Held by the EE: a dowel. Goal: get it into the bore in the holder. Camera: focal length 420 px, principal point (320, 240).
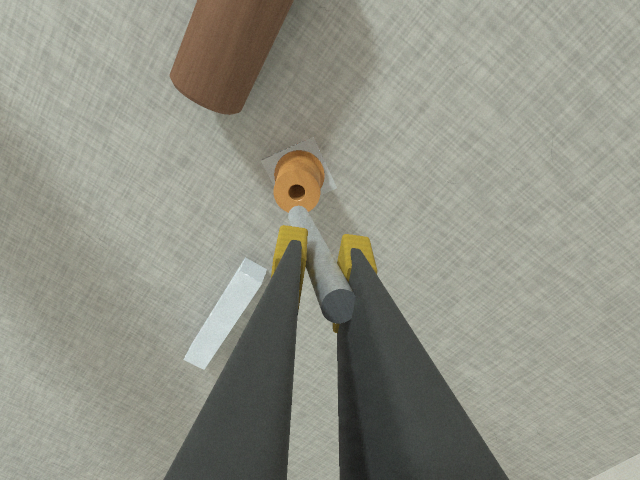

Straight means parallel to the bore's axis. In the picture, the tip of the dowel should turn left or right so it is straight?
right
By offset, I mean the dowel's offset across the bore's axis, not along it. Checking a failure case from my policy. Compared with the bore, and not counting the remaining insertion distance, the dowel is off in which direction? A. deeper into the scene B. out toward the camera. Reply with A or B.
B
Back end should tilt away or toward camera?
away
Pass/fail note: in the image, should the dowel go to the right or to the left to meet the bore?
To the left
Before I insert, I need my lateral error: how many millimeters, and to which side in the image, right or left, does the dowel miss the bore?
2 mm, right
